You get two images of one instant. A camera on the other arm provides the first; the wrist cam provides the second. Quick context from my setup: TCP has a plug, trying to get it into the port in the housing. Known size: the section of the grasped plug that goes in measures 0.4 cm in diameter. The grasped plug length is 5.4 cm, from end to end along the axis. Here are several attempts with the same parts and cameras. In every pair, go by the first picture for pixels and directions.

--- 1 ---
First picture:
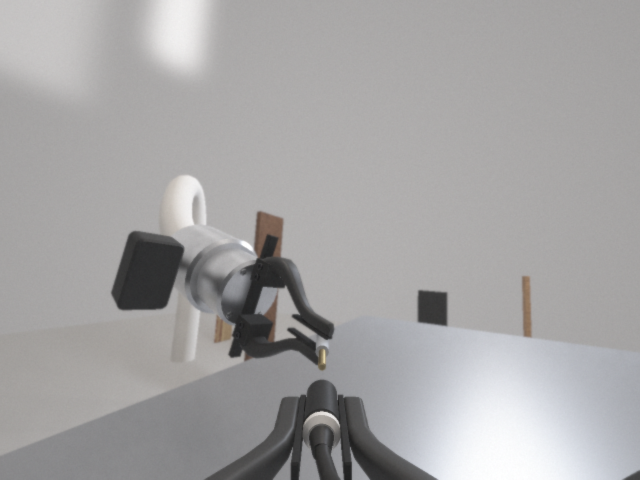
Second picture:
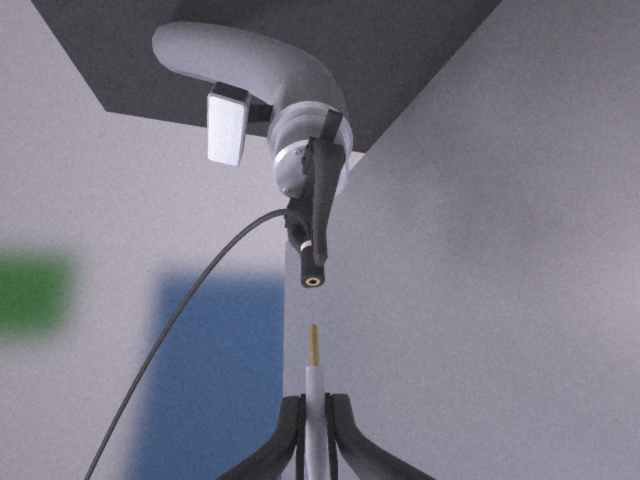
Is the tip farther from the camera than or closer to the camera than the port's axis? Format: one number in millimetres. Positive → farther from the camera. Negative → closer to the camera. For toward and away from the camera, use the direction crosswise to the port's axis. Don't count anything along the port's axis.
0.0
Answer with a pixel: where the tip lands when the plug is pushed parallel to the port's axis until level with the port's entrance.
[321, 394]

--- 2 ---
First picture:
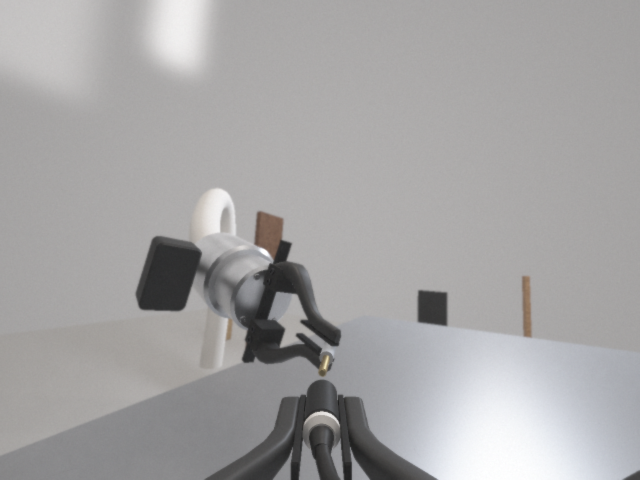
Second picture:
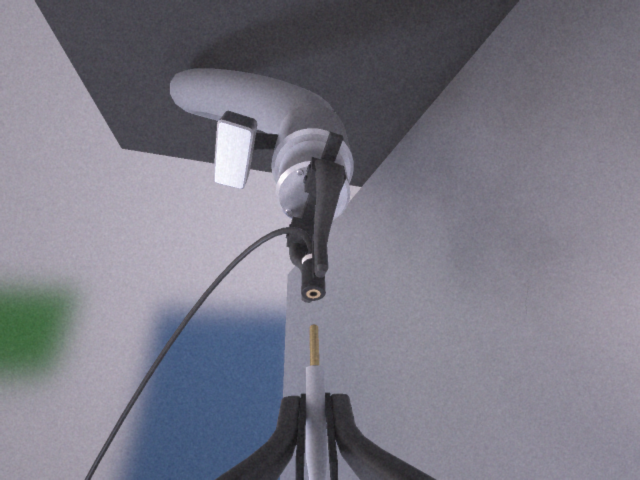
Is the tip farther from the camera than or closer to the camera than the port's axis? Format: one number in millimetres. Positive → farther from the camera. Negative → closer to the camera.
0.1
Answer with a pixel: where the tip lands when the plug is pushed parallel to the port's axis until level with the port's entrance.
[322, 394]

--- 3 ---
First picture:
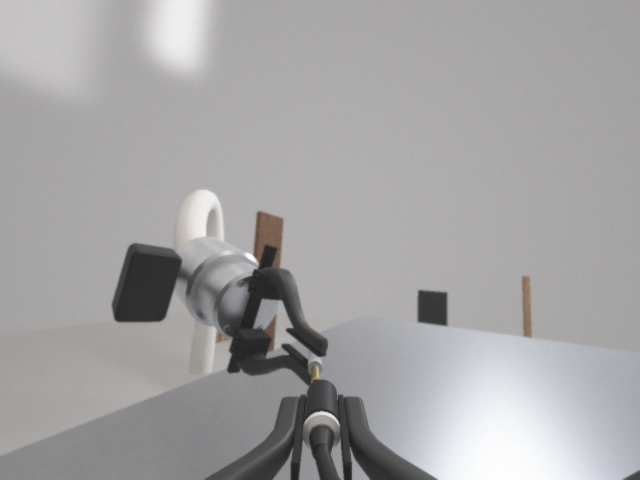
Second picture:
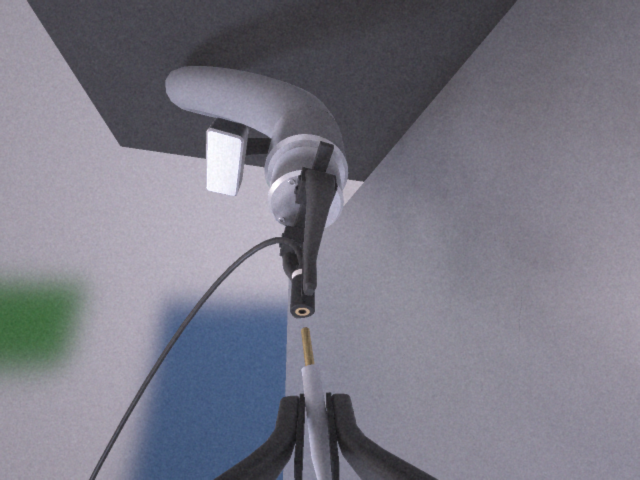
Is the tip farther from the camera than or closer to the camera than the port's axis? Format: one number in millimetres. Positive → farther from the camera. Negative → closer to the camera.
0.8
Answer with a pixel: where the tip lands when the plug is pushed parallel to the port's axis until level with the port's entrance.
[314, 396]
